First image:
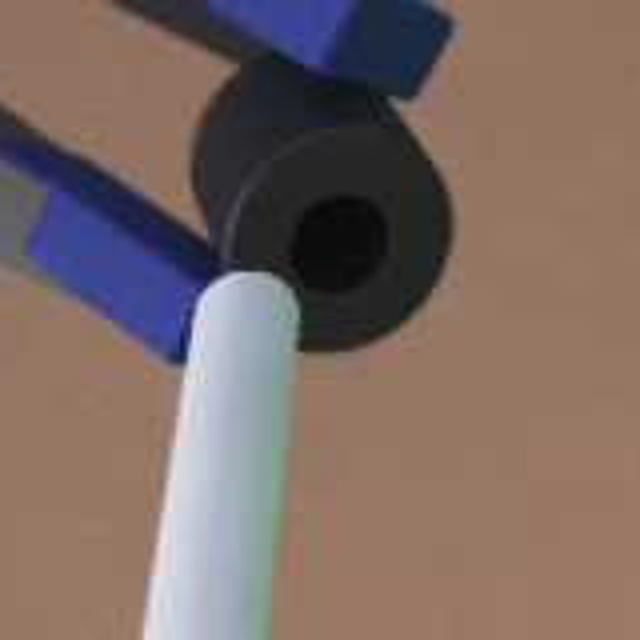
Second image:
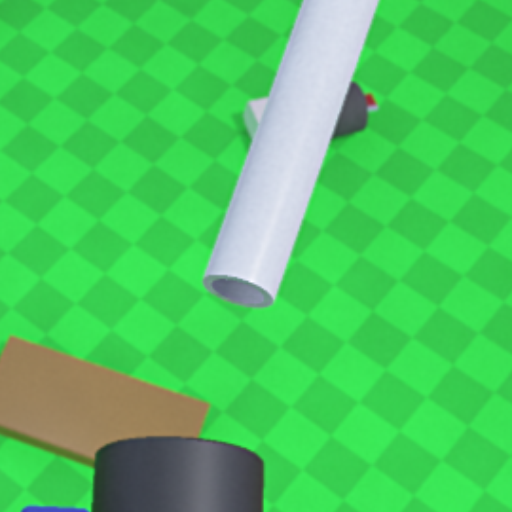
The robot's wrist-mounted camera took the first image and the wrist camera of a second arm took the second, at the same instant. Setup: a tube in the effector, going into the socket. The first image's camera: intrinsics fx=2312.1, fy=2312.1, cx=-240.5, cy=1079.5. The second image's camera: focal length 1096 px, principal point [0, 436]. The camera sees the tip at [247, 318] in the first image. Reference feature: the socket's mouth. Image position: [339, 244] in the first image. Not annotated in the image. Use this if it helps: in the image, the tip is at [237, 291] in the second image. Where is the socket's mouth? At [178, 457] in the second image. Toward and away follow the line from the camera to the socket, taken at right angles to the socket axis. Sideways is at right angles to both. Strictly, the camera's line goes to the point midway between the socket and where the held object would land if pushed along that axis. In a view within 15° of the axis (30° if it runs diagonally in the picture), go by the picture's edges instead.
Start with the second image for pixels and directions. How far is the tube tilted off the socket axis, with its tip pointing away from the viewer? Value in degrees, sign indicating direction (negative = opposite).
2
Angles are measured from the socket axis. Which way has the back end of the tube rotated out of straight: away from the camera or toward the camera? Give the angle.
Toward the camera, 2°
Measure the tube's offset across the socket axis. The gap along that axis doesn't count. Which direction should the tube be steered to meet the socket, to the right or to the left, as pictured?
It should be steered to the left.
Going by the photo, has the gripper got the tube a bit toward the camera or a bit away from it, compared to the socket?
A bit toward the camera, 8.4 mm.
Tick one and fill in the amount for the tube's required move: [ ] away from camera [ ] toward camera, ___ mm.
Away from camera, 8.4 mm
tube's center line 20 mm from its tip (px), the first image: [228, 459]
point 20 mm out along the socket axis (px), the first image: [379, 321]
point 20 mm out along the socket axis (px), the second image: [186, 299]
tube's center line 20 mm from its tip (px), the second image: [292, 137]
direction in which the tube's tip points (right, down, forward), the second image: [-0.35, 0.92, -0.16]
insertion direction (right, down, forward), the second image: [-0.09, 0.96, -0.25]
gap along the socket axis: 17.7 mm
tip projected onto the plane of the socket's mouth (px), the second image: [232, 441]
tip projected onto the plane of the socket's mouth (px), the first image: [221, 250]
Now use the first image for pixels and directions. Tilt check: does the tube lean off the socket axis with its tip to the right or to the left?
right
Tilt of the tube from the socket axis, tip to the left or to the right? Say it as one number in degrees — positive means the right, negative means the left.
15
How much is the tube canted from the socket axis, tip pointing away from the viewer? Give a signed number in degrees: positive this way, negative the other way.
-6
